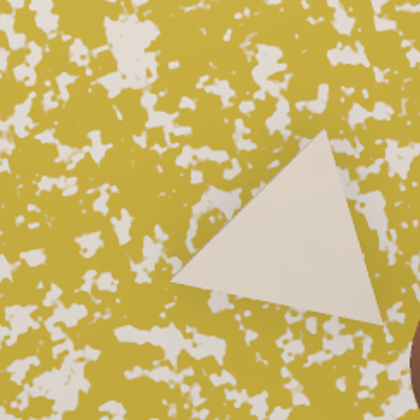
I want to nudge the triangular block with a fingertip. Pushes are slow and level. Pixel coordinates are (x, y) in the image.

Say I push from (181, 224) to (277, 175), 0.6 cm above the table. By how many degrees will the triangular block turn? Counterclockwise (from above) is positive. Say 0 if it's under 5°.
-9

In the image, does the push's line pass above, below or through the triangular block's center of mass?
Above it

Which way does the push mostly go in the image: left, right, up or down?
right
